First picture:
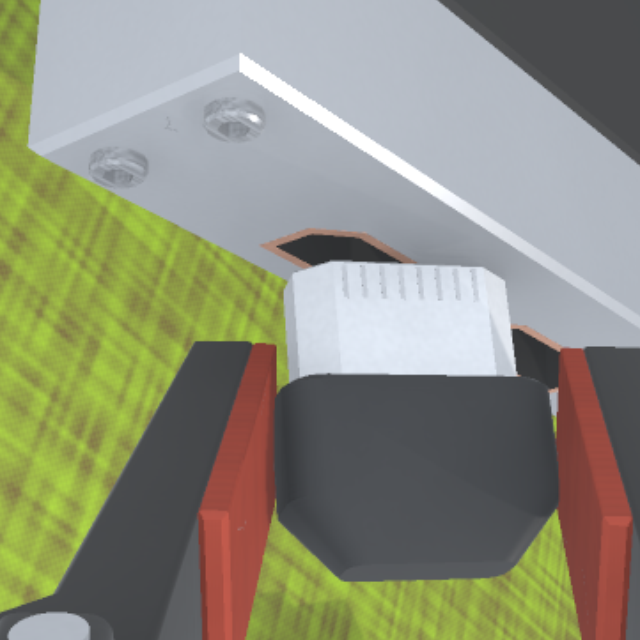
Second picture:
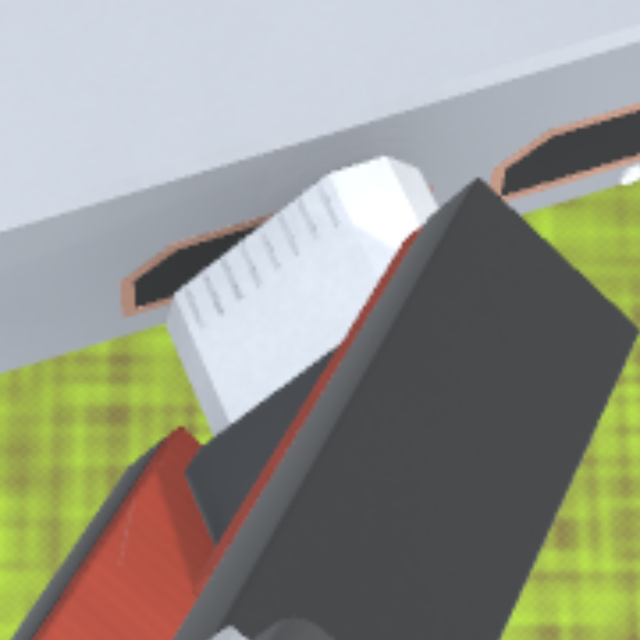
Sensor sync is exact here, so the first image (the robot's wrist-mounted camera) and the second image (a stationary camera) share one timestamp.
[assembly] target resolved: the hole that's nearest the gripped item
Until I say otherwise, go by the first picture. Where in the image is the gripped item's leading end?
(398,277)
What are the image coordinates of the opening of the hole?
(375,273)
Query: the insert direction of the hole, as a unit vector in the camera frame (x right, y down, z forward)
[-0.02, -0.92, 0.38]
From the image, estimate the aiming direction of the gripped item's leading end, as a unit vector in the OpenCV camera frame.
[-0.10, -0.92, 0.38]
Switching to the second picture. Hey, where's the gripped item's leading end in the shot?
(277,242)
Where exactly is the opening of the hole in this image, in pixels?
(277,242)
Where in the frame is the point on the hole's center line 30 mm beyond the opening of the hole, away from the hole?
(415,601)
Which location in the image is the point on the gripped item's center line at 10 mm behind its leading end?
(329,354)
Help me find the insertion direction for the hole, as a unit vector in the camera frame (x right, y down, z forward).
[-0.32, -0.88, 0.34]
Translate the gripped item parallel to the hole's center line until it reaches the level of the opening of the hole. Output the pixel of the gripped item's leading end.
(270,224)
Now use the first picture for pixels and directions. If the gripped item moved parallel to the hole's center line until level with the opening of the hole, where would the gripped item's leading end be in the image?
(398,263)
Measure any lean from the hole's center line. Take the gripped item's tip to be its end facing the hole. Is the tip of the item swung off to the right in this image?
No.
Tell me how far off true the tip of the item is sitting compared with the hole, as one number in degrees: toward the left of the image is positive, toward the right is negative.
4.3°
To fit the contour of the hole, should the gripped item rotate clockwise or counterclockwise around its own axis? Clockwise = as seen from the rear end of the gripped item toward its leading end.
Clockwise
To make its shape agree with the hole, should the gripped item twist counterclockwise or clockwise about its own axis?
Clockwise
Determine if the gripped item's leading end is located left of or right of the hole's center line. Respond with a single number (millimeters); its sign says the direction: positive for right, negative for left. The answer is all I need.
2
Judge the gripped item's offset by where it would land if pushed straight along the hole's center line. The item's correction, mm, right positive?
-2 mm
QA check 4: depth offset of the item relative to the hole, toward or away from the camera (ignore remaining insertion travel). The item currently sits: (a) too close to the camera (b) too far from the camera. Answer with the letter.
a
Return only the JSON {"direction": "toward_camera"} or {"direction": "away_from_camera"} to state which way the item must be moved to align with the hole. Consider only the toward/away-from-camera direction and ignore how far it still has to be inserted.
{"direction": "away_from_camera"}
